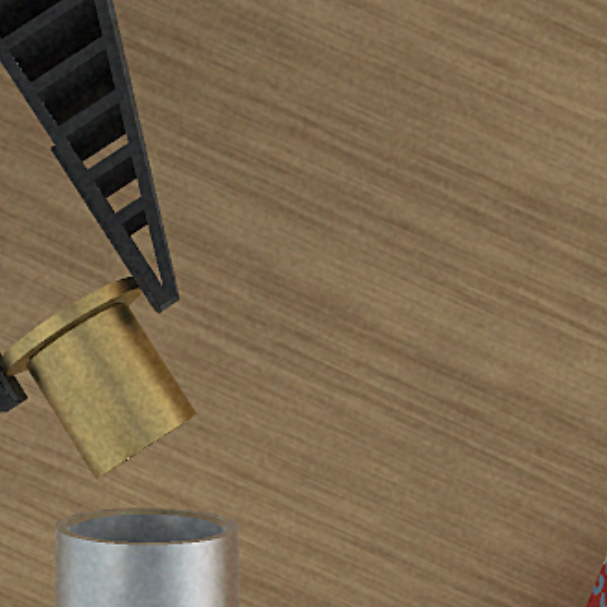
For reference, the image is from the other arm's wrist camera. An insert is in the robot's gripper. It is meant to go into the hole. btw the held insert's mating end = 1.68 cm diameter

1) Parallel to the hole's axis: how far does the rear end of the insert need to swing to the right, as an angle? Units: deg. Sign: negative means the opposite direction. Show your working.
Leading end at [146, 446]
20 mm back along its center line: [71, 326]
If it were straight, that would be at [147, 303]
The difference has a component of 76.7 px to the left
At about 7.09 px/mm, that's 76.7 / 7.09 = 10.8 mm
Its rear end leans asin(10.8 / 20) = 33° that way, so its leading end points to the right
Answer: 33
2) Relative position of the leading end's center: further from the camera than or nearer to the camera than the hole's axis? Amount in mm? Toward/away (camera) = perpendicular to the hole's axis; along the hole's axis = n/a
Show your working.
Leading end at [146, 446], hole at [146, 524]
Gap along the axis ≈ 10.4 mm
Pushed straight in, it lands at [146, 522]
Its miss has a component of 2.6 px further from the camera
Scale that way ≈ 1.46 px/mm
Offset = 2.6 / 1.46 = 1.8 mm
Answer: Further, 1.8 mm
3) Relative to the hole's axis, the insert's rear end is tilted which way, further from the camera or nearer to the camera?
Further
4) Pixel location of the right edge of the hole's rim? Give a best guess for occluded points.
[223, 525]
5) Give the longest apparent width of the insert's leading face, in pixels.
120 px
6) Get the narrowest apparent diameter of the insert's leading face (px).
2 px
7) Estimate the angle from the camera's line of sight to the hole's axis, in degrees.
79 degrees
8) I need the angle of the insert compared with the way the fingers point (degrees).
0 degrees
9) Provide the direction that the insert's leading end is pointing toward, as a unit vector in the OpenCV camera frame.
[0.54, 0.83, -0.15]
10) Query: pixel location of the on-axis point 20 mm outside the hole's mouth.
[147, 379]
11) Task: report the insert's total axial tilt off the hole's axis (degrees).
34 degrees
